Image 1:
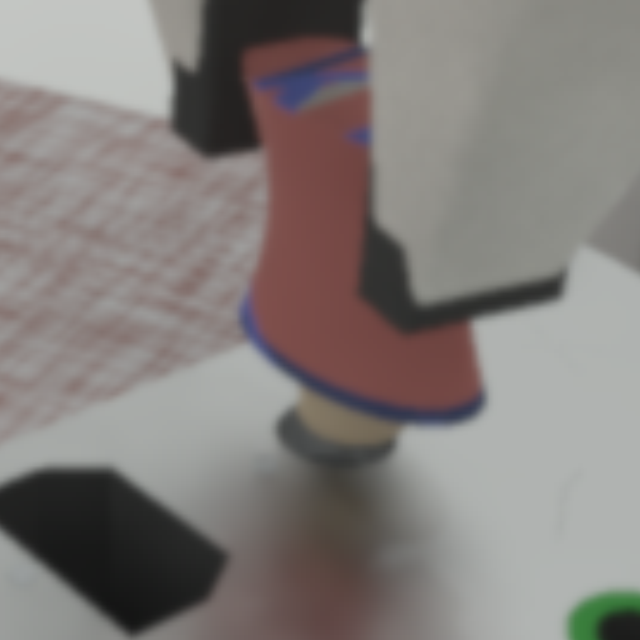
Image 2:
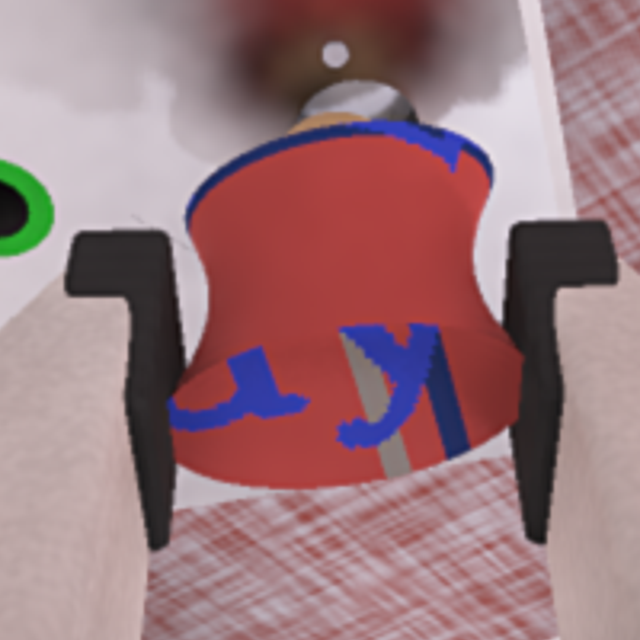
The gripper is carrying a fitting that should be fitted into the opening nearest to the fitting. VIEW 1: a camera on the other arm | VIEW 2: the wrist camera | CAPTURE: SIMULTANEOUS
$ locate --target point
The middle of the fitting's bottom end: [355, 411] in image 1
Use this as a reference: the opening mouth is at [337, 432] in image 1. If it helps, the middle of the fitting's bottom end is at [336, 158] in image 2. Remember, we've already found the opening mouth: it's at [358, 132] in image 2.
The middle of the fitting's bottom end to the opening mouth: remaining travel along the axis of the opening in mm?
3.0 mm
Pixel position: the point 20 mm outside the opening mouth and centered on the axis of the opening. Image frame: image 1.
[359, 213]
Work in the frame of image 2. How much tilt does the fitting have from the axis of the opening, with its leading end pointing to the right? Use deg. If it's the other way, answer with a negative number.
0
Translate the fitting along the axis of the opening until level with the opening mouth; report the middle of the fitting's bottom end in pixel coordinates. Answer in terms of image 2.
[335, 136]
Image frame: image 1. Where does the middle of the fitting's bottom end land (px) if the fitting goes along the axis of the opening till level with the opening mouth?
[352, 442]
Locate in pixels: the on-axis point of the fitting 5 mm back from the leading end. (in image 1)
[359, 359]
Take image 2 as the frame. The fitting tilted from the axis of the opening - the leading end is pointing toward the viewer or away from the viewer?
Away
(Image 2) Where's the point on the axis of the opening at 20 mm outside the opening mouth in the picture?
[365, 300]
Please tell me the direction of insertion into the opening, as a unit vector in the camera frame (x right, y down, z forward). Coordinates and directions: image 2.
[0.00, -0.61, 0.80]
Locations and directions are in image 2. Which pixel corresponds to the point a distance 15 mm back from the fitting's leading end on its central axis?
[339, 278]
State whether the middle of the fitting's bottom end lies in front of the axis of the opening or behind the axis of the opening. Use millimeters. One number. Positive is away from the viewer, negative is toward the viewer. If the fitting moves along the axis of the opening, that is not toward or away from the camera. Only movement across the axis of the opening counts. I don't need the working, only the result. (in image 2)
0.3
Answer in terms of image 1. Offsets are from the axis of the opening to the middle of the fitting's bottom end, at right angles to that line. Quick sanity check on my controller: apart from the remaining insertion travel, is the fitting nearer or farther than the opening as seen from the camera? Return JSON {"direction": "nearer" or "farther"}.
{"direction": "nearer"}
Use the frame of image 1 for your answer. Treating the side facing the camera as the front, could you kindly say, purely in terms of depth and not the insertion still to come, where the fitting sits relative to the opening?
In front of it
